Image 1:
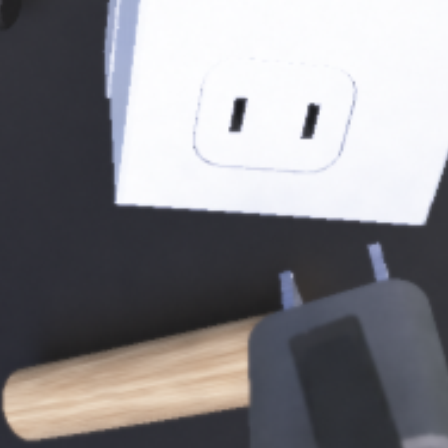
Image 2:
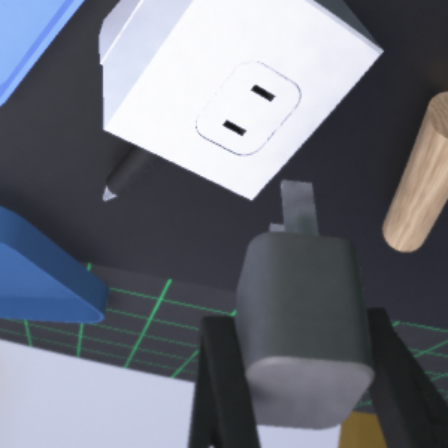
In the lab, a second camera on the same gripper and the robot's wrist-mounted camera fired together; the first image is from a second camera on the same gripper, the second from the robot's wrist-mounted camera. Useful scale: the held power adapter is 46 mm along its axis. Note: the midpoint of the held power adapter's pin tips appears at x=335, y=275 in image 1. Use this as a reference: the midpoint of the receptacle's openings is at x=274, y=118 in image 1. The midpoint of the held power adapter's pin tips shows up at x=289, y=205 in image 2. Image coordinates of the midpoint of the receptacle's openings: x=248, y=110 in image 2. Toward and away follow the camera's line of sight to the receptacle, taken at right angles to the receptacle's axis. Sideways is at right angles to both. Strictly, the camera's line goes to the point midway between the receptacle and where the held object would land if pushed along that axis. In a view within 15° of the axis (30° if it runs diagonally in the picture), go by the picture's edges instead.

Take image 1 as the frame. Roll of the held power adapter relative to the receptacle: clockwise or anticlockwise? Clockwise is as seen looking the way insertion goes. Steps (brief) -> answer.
Across its tip, its midline runs from x=286, y=289 to x=384, y=260
Matched to the receptacle, that would run from x=285, y=268 to x=384, y=281
So it's rolled about 29° anticlockwise
Final answer: Anticlockwise

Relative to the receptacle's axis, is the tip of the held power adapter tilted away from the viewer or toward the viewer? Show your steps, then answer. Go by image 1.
Tip at x=335, y=275
10 mm back along its center line: x=342, y=318
If it were straight, that would be at x=349, y=325
The difference has a component of 8.3 px toward the viewer
At about 5.42 px/mm, that's 8.3 / 5.42 = 1.5 mm
Its tail end leans asin(1.5 / 10) = 9° that way, so its tip points away from the viewer
Final answer: Away

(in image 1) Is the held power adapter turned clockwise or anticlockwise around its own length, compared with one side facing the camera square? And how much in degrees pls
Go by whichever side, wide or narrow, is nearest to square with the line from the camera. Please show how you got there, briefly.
Across its tip, its midline runs from x=286, y=289 to x=384, y=260
Square to the camera, that would run from x=285, y=284 to x=385, y=265
So it's rolled about 7° anticlockwise
Final answer: Anticlockwise, 7 degrees

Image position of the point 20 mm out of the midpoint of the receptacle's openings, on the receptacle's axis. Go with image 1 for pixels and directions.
x=295, y=188

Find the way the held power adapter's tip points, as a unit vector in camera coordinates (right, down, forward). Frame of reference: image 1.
[0.17, -0.53, 0.83]

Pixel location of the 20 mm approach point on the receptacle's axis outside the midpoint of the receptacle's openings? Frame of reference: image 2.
x=264, y=156

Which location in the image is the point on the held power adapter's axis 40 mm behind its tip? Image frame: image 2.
x=300, y=368

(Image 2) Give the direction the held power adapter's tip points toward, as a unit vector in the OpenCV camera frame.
[0.18, -0.70, 0.69]

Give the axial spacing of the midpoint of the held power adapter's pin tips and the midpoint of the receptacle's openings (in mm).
39.8 mm

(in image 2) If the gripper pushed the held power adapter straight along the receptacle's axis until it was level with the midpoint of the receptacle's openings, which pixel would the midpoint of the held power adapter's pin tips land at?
x=253, y=104

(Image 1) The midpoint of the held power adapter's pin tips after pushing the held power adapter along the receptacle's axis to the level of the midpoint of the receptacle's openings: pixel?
x=287, y=119
